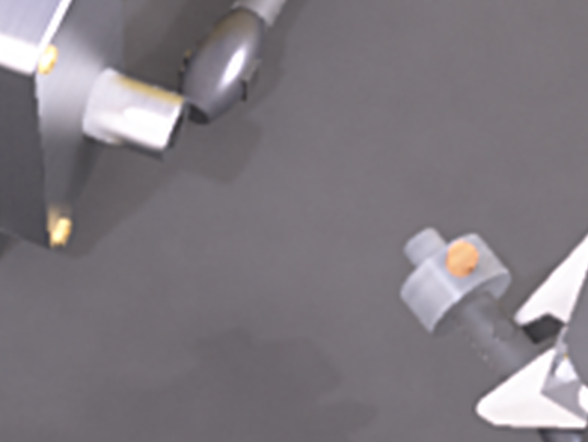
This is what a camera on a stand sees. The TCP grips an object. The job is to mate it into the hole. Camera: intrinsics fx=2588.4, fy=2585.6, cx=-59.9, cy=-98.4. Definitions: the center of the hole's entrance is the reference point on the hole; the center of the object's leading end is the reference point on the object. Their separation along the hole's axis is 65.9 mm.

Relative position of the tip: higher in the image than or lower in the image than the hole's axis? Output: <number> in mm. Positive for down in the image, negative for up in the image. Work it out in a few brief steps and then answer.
Tip at [418, 240], hole at [176, 130]
Gap along the axis ≈ 65.9 mm
Pushed straight in, it lands at [170, 151]
Its miss has a component of 21.8 px down in the image
Scale that way ≈ 3.93 px/mm
Offset = 21.8 / 3.93 = 5.5 mm
=> 5.5
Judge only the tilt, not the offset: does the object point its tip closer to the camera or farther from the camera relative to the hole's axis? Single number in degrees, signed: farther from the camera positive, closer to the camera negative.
14
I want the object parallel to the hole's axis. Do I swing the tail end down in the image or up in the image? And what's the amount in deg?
30° up
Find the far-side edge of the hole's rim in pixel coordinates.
[180, 131]
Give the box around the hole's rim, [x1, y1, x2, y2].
[169, 112, 184, 148]
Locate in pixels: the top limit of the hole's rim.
[183, 112]
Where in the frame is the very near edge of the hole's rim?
[173, 129]
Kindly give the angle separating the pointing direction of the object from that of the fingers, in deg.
71
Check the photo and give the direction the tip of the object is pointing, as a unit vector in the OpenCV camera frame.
[-0.53, -0.70, 0.48]
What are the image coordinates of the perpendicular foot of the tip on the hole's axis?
[425, 219]
